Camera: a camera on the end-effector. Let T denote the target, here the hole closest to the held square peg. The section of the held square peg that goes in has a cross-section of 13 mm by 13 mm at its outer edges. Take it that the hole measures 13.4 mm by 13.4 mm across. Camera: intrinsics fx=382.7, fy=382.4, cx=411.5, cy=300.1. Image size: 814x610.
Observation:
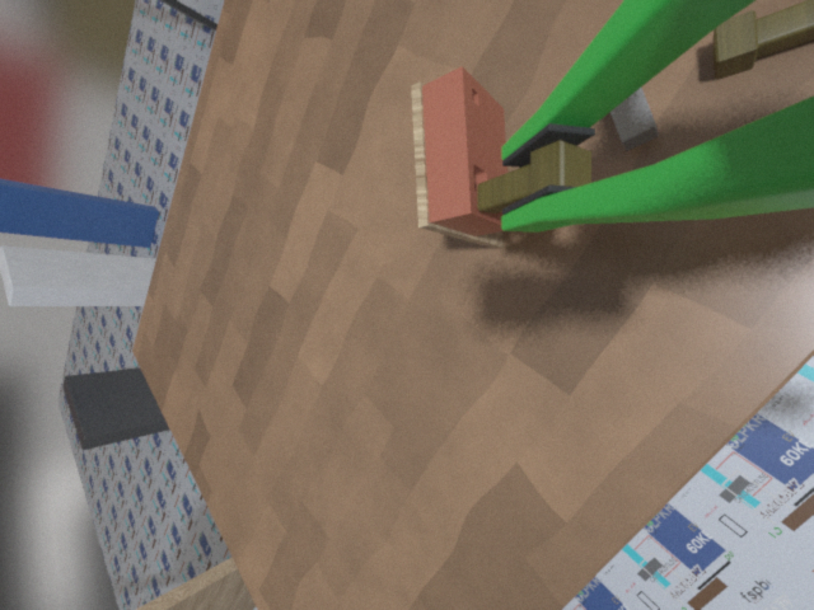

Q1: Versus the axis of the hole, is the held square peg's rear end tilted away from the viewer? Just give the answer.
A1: no

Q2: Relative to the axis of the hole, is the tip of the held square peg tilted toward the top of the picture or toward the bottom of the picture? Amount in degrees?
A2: 3 deg down

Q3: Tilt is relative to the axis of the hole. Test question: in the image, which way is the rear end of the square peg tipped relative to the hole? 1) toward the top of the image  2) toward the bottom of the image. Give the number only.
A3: 1

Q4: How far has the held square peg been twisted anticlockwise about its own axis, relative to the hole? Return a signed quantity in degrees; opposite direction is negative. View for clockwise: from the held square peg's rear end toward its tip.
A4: 0

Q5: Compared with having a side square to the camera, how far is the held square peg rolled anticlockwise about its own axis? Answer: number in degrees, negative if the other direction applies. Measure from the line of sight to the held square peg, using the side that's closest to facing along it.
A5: -21

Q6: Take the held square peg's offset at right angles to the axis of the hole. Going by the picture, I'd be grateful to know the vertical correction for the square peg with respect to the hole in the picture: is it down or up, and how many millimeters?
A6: Up, 8.7 mm

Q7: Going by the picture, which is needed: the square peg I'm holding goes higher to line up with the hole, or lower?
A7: higher

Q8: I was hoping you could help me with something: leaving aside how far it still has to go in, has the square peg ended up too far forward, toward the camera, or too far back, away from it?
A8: forward
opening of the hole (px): x=480, y=181
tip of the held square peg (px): x=487, y=198
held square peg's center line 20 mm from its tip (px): x=520, y=188
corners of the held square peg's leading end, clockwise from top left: x=477, y=182, x=498, y=187, x=498, y=214, x=477, y=210
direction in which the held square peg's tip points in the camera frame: [-0.53, 0.00, 0.85]
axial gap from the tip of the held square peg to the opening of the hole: 4.5 mm
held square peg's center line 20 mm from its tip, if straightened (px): x=529, y=188
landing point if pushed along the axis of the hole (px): x=479, y=200
